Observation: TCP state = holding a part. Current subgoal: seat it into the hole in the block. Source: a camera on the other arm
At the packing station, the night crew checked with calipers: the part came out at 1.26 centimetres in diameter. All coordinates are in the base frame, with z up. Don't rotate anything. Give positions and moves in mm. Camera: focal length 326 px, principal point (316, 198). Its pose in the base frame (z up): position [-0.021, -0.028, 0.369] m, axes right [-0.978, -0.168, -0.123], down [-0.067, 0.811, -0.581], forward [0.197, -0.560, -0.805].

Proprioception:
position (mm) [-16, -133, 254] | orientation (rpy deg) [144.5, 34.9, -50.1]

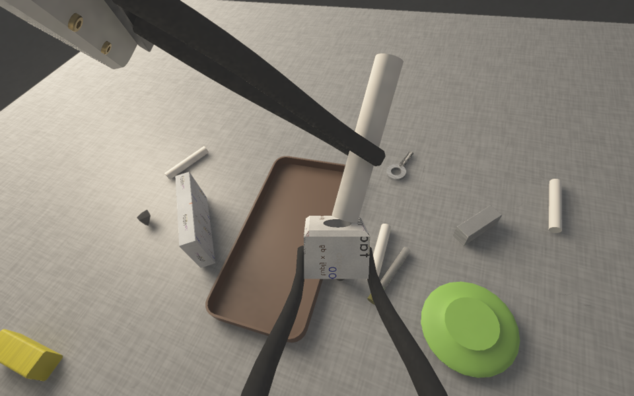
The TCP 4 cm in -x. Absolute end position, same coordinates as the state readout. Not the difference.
[-56, -133, 254]

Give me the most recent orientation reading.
[144.5, 34.9, -50.1]
